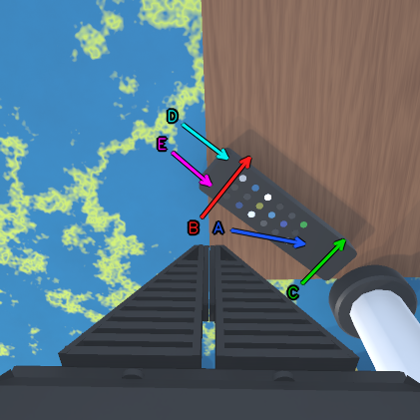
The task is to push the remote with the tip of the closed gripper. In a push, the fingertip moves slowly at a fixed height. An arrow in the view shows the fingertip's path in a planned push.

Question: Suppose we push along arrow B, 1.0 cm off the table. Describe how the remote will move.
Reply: It slides, and turns clockwise by about 30° (seen from above).
